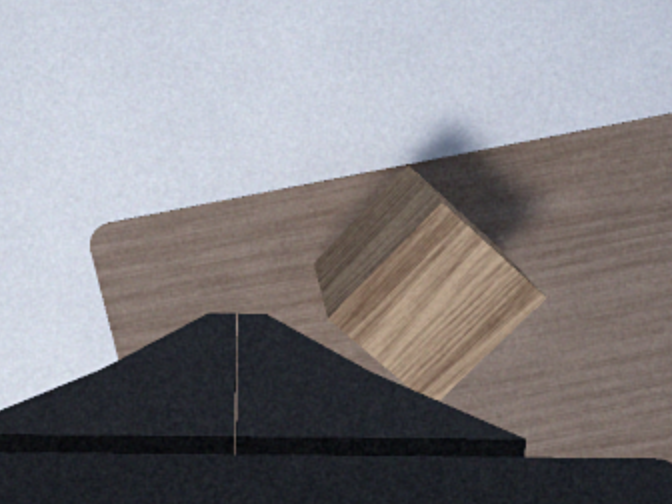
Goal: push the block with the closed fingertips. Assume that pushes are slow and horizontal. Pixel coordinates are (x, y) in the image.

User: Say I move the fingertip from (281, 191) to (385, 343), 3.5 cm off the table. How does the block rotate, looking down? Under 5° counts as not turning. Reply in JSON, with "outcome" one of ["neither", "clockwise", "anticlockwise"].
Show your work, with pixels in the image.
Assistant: In the image, it goes mostly down.
The center of mass is at (419, 278). Projected to the push's height, it's at (423, 286).
The push's line passes left of the center of mass.
Pushing down, left of the center of mass, turns it counterclockwise.
Answer: {"outcome": "anticlockwise"}
